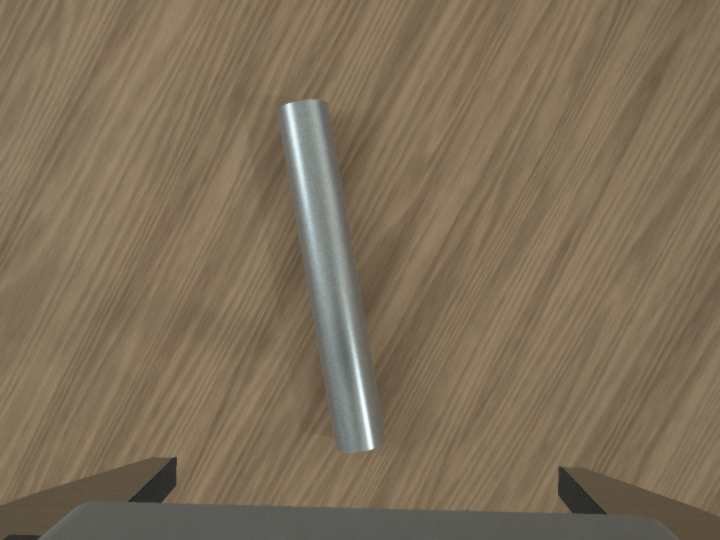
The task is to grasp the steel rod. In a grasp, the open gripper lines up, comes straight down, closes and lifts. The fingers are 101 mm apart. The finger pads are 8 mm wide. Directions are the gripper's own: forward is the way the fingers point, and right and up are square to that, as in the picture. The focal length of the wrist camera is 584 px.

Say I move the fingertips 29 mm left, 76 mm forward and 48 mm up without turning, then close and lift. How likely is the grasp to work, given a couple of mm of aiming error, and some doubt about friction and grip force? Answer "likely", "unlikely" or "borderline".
likely

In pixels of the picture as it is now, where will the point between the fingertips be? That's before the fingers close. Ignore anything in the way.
(295, 280)

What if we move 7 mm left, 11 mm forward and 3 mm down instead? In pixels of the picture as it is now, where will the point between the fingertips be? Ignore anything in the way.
(341, 470)
